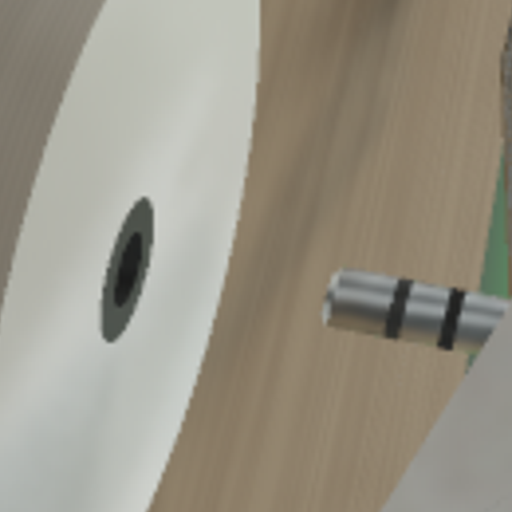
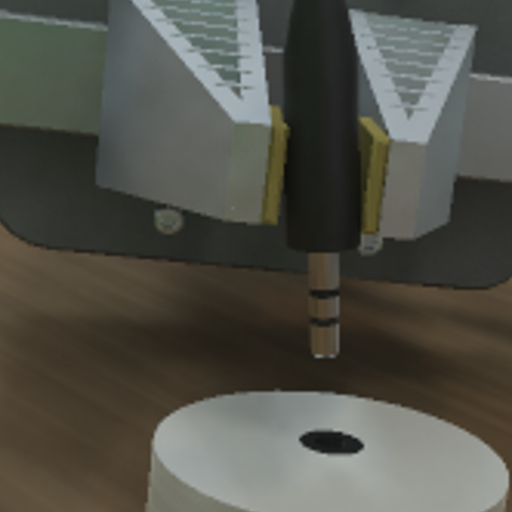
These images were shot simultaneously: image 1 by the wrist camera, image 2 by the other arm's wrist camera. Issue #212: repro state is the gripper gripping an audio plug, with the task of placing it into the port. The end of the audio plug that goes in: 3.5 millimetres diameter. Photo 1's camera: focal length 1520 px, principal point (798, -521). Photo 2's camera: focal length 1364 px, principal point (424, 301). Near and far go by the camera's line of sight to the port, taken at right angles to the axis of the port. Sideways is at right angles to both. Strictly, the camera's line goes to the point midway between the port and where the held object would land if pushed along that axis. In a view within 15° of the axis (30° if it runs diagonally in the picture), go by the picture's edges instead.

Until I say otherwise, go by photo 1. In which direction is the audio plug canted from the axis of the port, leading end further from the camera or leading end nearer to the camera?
nearer
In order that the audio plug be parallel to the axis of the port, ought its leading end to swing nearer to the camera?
no
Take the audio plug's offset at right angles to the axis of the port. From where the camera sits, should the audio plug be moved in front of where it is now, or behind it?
in front
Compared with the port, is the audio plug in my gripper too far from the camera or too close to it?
It's too far from the camera.
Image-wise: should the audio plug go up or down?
Up
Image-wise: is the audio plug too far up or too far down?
Too far down
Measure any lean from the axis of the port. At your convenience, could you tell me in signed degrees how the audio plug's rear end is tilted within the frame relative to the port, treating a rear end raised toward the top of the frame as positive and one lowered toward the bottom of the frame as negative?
-6.2°
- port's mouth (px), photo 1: (128, 268)
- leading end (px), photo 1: (328, 294)
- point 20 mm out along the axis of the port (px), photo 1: (445, 292)
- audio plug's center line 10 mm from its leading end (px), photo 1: (479, 324)
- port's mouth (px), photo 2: (331, 442)
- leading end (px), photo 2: (325, 355)
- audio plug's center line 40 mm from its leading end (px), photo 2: (319, 23)
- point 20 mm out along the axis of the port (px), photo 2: (351, 291)
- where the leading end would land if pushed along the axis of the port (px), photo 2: (313, 446)
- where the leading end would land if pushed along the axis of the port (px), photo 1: (139, 280)
